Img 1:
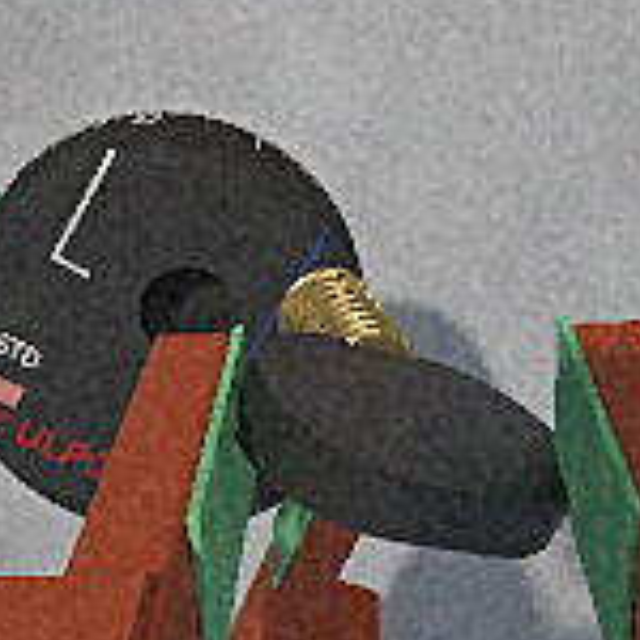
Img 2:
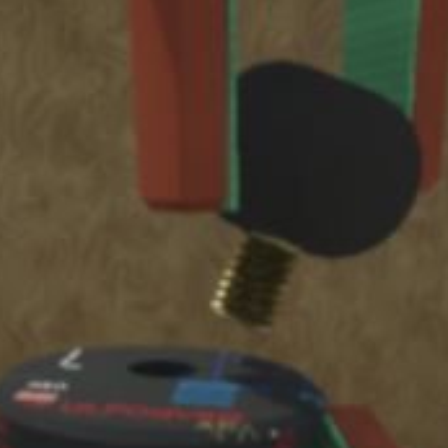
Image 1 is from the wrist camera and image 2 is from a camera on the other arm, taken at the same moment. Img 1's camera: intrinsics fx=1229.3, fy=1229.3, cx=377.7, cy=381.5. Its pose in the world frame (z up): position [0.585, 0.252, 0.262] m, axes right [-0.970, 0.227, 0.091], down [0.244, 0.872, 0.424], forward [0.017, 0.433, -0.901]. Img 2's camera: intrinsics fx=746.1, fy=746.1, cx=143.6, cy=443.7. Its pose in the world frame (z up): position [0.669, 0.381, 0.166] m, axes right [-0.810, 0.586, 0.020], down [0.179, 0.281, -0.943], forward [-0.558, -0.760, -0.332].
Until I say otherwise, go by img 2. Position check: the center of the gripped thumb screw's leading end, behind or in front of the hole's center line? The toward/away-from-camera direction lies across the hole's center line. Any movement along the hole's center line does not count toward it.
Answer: behind
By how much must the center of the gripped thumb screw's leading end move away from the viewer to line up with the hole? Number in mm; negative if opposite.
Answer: -8.6
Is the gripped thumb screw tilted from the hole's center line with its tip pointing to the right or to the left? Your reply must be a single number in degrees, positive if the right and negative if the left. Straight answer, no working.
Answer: -18
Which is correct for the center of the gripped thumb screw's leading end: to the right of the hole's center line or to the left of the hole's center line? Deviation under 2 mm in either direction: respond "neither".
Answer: right
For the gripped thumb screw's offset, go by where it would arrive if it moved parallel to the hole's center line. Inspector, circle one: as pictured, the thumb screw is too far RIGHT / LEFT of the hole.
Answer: Right
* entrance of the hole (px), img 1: (188, 313)
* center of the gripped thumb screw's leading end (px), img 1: (323, 308)
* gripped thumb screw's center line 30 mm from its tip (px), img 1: (440, 488)
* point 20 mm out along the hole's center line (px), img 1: (176, 397)
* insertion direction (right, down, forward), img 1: [-0.09, -0.43, 0.90]
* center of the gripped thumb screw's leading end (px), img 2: (241, 320)
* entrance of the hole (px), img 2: (163, 368)
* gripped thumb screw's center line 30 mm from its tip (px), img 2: (324, 115)
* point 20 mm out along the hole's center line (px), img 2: (167, 224)
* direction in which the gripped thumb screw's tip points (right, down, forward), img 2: [-0.33, 0.87, 0.35]
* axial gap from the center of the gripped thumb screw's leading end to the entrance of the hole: 5.8 mm
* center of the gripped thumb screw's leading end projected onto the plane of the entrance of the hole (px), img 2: (239, 357)
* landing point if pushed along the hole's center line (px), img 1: (320, 287)
